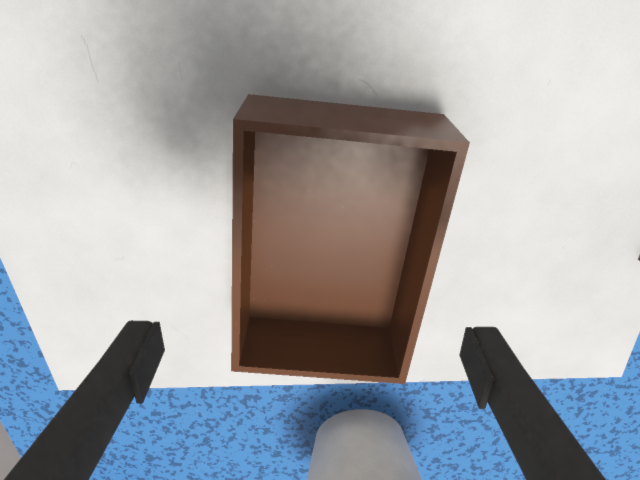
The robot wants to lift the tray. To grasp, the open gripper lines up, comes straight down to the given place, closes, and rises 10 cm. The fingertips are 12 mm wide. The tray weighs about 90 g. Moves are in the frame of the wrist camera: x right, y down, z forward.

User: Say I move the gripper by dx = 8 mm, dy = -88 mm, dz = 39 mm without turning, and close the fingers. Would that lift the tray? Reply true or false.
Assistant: false
